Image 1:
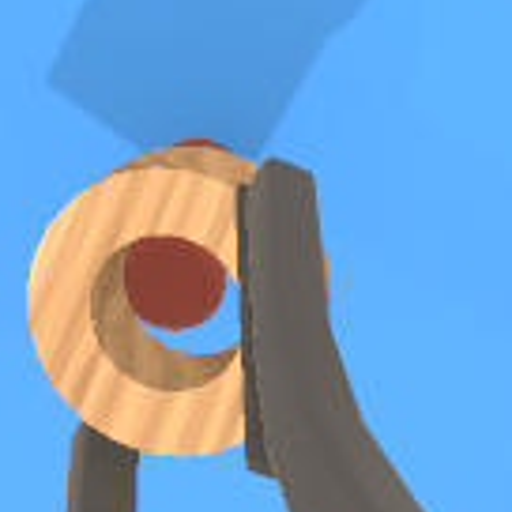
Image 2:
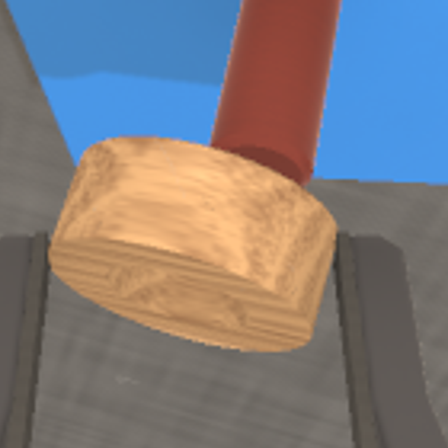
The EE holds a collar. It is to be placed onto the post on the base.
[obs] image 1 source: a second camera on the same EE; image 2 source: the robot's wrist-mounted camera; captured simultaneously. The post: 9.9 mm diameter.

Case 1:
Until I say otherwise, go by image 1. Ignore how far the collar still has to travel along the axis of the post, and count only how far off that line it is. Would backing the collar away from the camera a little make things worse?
No
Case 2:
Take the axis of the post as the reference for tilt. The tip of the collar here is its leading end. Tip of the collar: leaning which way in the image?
Right
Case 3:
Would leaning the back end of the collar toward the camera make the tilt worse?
Yes
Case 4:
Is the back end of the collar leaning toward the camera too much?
Yes
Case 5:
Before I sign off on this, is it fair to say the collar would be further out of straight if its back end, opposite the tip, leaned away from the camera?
No
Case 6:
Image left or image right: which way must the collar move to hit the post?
Image left
